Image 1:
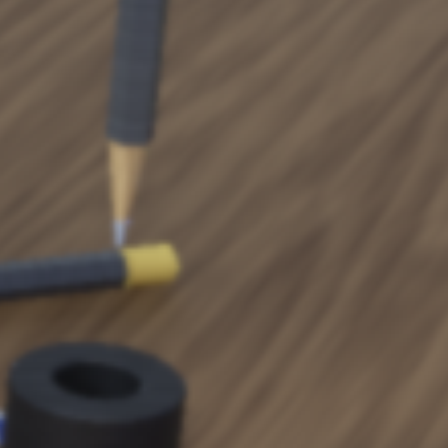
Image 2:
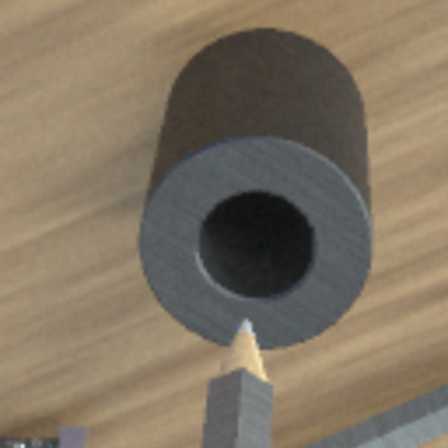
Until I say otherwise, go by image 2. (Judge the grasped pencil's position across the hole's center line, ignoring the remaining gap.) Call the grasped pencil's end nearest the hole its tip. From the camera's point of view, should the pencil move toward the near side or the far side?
Toward the far side.

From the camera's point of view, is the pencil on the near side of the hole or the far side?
The near side.
